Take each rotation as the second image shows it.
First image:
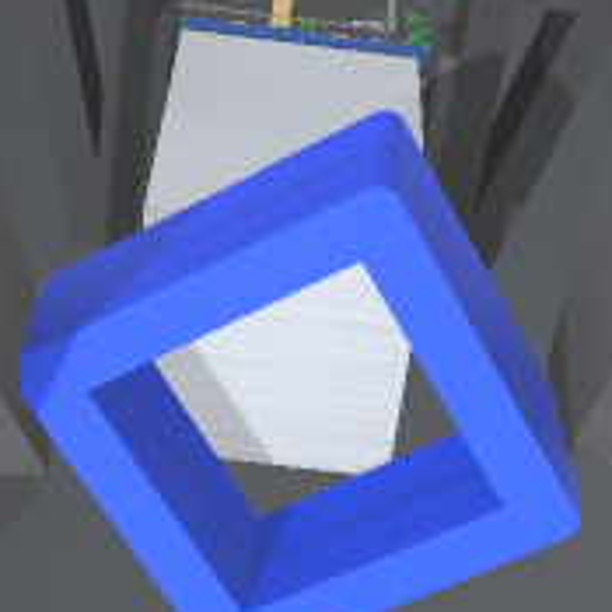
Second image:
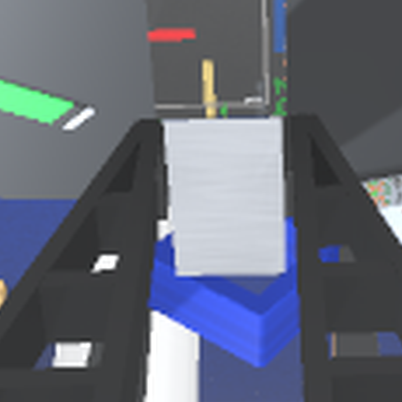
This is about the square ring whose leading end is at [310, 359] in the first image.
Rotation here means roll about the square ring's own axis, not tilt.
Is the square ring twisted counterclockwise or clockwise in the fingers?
Clockwise
